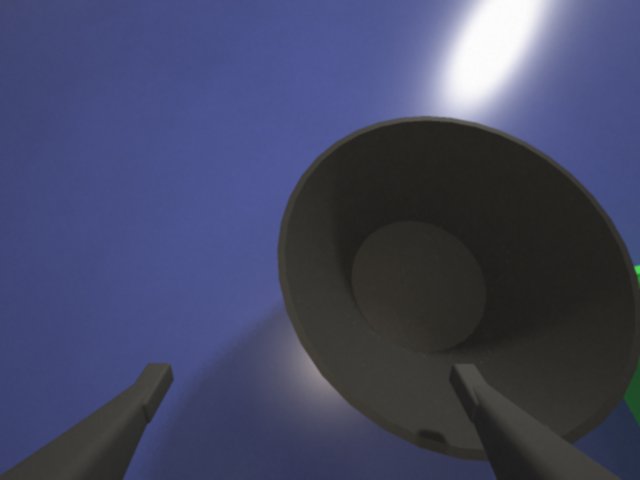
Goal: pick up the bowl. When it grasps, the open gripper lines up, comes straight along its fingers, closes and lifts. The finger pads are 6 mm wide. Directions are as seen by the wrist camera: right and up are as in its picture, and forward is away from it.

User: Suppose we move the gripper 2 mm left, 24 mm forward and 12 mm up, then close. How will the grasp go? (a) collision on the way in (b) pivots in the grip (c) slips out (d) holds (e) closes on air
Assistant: b

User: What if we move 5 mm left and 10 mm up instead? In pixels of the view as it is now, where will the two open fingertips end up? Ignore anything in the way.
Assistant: [160, 344] and [437, 345]

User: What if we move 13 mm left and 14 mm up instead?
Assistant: [137, 333] and [414, 334]

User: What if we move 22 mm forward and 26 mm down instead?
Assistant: [196, 408] and [429, 408]

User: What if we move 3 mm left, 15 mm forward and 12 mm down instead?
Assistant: [183, 383] and [427, 384]

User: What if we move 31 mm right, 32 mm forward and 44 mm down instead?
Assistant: [269, 433] and [484, 432]

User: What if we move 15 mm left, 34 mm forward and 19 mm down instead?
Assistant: [177, 379] and [390, 380]
